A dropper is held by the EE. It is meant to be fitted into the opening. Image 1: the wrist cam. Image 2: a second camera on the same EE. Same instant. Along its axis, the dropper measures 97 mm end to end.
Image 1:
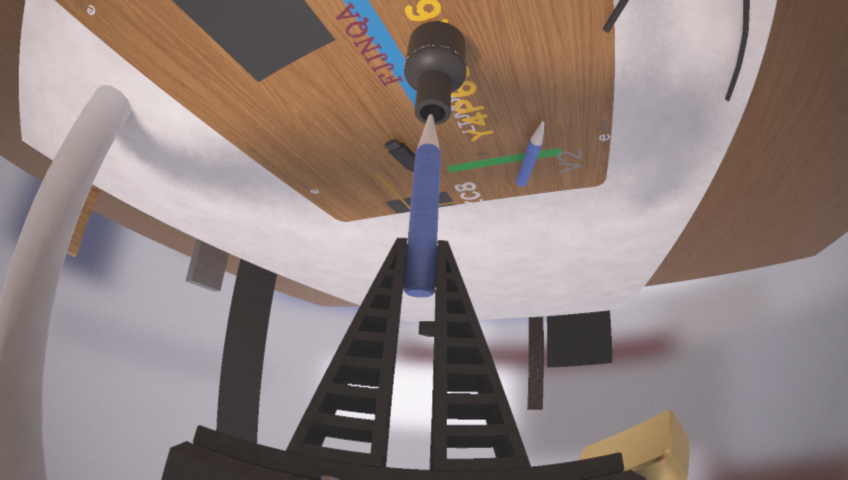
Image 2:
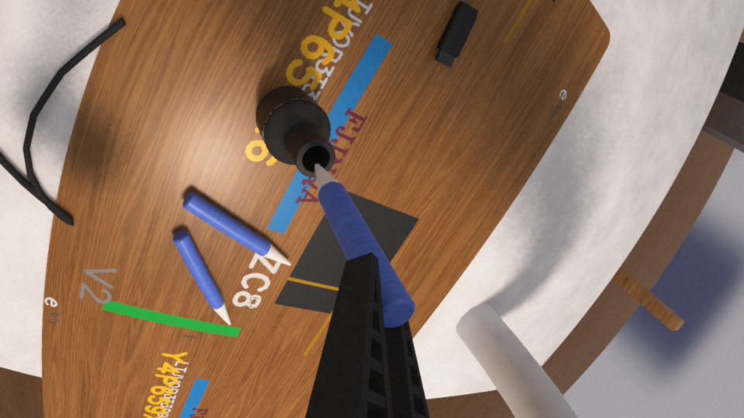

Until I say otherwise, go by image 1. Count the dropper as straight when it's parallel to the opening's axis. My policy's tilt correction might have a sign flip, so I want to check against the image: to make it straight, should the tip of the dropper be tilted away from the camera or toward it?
The tip should be tilted toward the camera.

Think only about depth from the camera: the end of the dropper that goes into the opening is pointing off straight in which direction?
Away from the camera

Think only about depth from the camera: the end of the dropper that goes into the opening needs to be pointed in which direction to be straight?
Toward the camera

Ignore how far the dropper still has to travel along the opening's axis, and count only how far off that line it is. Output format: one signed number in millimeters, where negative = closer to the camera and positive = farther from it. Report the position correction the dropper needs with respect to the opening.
2

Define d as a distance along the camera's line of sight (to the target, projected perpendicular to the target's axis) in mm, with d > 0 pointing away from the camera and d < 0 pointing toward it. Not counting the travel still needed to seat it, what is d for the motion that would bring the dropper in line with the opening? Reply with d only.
2

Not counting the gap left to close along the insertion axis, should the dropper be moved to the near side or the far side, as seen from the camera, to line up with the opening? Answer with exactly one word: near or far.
far

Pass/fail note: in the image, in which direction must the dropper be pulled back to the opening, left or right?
Right

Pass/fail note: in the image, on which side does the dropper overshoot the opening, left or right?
Left
